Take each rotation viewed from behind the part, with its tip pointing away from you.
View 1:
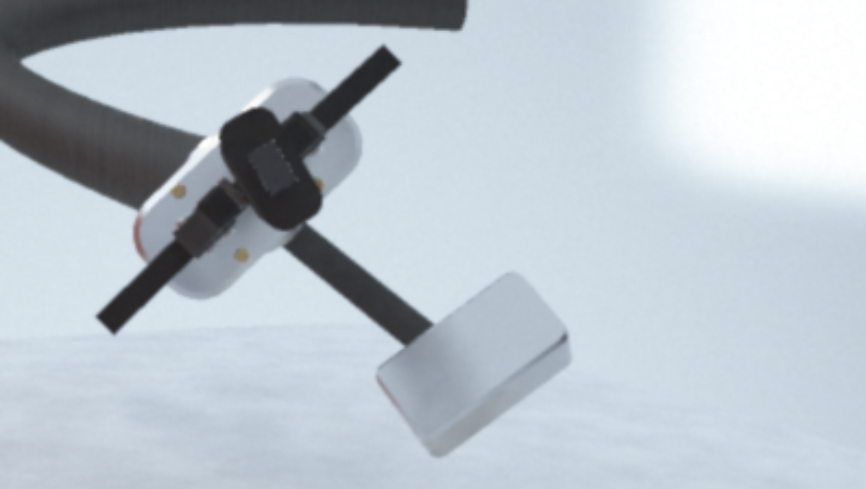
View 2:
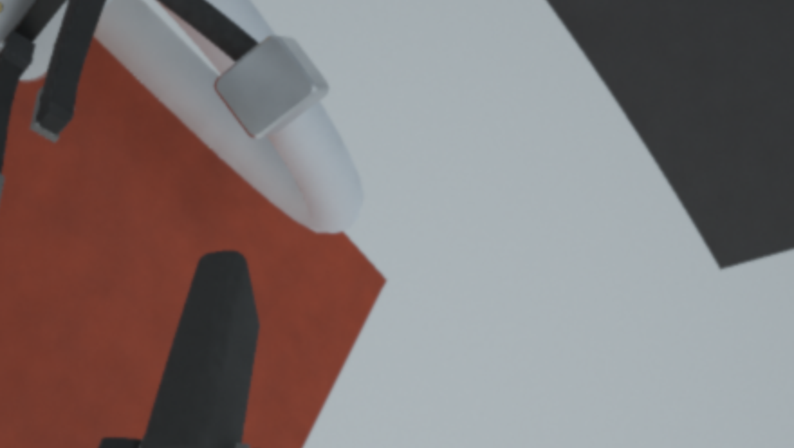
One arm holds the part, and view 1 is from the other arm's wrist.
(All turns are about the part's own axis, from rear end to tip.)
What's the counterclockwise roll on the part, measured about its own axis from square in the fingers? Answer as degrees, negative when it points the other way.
13
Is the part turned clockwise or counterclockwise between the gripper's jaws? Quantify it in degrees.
Counterclockwise, 13°
